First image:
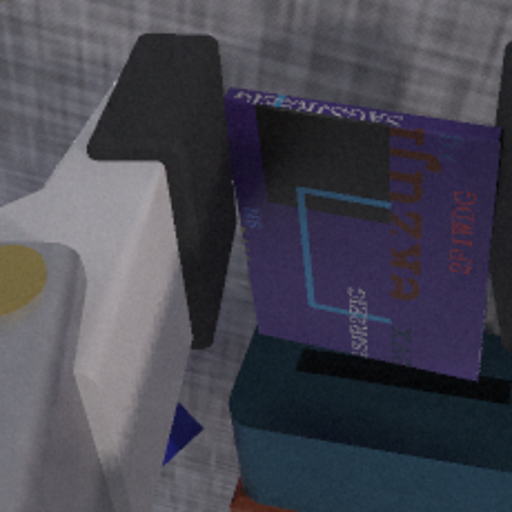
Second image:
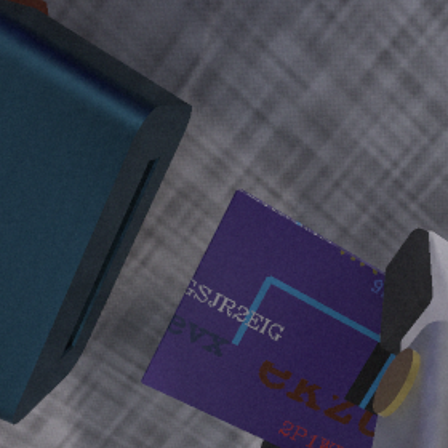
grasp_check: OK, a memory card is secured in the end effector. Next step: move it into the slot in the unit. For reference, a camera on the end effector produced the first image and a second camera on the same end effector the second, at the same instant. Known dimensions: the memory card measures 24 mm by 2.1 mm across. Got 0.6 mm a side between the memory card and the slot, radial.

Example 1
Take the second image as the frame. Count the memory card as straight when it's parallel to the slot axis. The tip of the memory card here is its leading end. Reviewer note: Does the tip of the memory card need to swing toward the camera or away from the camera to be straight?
The tip needs to swing 1.9° toward the camera.
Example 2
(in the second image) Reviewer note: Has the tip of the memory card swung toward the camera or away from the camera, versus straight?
The tip has swung 1.9° away from the camera.
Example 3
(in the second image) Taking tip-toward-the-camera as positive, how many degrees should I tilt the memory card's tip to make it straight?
1.9 degrees
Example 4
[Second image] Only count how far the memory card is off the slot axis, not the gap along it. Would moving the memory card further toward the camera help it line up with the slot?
No
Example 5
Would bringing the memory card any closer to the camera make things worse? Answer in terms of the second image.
Yes
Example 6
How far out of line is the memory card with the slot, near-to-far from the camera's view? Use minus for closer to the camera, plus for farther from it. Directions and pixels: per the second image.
-5.2 mm
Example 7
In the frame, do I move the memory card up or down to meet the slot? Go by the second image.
down
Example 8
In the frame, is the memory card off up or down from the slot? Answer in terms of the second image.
up
